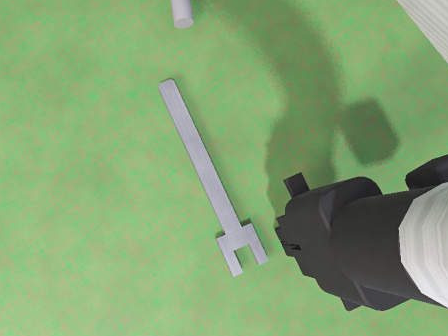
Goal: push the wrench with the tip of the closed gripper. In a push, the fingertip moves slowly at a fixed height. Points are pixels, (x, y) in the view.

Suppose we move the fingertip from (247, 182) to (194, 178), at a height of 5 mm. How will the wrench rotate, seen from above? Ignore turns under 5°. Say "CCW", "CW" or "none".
none

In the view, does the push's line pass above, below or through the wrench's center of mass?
Through it

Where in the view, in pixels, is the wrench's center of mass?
(210, 181)

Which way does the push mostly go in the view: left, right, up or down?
left
